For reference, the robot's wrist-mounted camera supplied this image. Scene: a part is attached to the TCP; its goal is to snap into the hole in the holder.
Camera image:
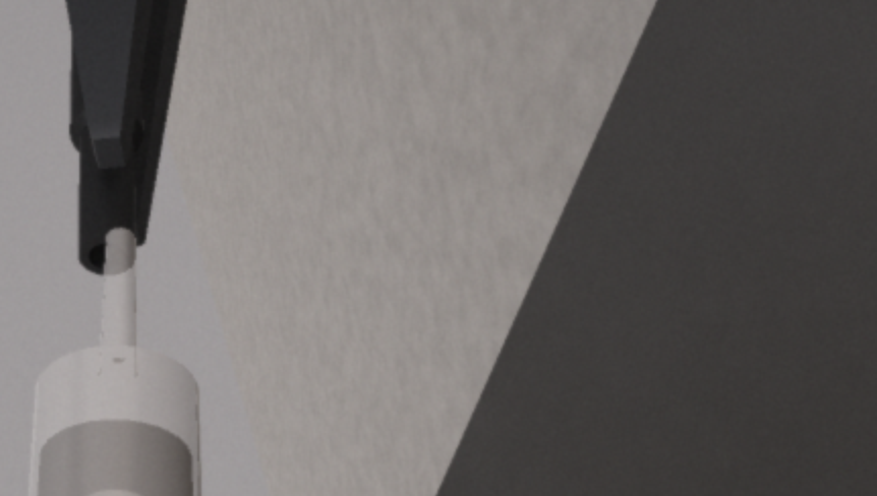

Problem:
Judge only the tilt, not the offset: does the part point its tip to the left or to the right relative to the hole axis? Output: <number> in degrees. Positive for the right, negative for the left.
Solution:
+2
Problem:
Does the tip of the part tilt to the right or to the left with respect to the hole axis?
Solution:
Right
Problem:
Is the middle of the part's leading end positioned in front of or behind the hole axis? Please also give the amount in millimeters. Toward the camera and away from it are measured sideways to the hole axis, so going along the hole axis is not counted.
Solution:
8.9 mm in front
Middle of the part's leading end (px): (120, 237)
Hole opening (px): (107, 256)
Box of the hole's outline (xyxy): [88, 243, 126, 269]
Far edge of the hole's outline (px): (107, 269)
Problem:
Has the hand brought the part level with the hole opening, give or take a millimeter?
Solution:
No
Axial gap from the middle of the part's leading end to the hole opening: 4.7 mm
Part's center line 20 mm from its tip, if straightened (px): (122, 361)
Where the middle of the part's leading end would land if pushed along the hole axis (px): (120, 211)
